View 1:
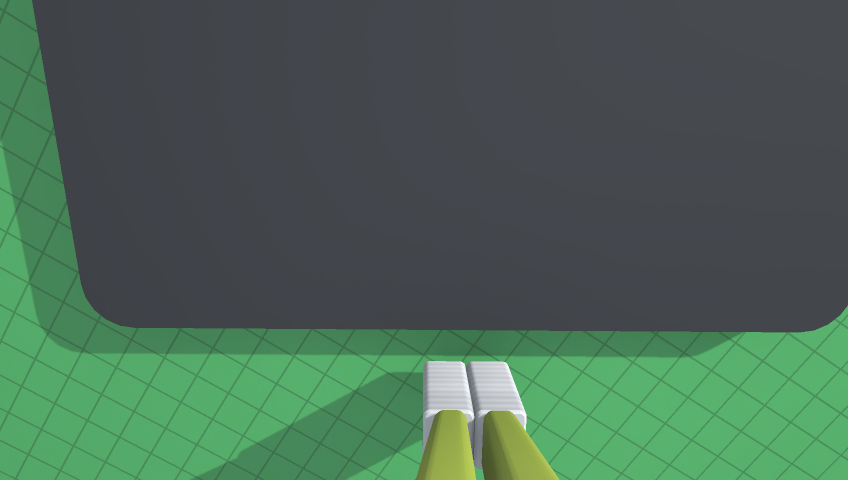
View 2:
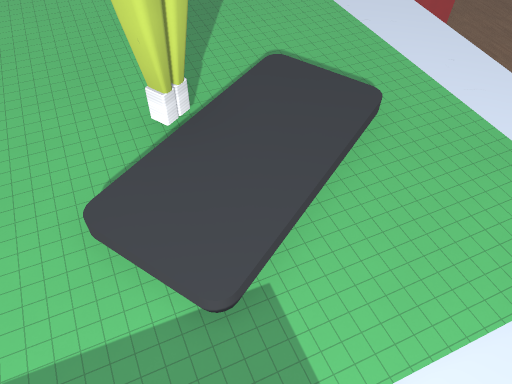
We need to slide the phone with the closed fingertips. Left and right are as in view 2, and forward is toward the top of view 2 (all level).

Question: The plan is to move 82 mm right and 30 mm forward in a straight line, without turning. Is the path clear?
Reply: No.
